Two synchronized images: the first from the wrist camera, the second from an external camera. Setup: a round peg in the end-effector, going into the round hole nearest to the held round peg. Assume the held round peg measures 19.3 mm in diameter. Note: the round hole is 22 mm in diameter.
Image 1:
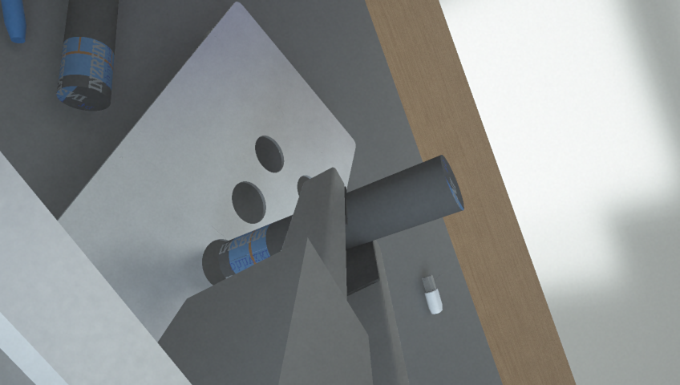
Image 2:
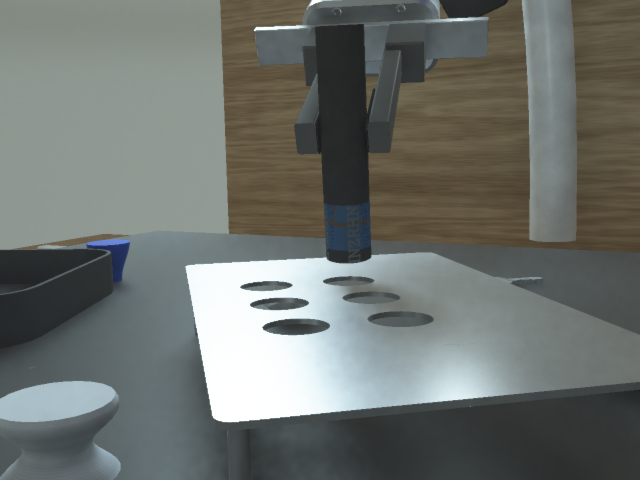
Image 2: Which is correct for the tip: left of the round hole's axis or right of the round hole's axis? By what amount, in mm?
0 mm
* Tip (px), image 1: x=235, y=262
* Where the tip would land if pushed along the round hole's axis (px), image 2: x=349, y=279
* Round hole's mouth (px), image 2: x=348, y=280
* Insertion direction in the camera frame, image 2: [0.02, 0.99, 0.13]
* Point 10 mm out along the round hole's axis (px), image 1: x=238, y=259
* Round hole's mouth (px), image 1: x=223, y=263
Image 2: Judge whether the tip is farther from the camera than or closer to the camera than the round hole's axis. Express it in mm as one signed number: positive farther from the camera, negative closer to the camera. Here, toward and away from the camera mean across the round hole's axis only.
2
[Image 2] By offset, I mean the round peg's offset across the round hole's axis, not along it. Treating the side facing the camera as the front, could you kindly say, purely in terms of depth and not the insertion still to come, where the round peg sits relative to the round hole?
Behind it
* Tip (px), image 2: x=348, y=256
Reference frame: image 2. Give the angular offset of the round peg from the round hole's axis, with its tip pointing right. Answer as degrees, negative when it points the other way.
1
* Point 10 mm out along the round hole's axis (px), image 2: x=348, y=257
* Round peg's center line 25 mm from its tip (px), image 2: x=346, y=199
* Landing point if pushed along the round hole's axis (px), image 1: x=220, y=266
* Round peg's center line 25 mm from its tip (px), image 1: x=282, y=244
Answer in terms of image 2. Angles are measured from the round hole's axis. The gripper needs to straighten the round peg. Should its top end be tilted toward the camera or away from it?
away
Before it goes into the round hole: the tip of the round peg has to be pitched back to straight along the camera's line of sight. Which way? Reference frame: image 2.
Toward the lens
